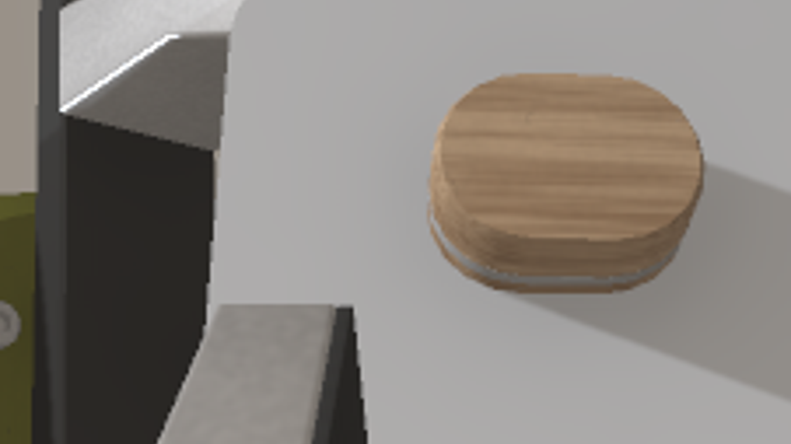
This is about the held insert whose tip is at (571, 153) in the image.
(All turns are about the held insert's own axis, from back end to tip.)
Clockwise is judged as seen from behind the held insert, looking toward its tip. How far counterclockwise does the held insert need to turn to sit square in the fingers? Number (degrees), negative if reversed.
-6

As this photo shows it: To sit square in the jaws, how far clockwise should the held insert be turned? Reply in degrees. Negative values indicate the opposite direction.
-6

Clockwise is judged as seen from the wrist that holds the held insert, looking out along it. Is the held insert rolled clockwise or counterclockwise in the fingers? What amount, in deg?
Counterclockwise, 6°

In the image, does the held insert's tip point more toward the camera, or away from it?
Toward

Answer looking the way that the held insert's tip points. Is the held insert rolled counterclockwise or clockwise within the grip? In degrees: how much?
Counterclockwise, 6°
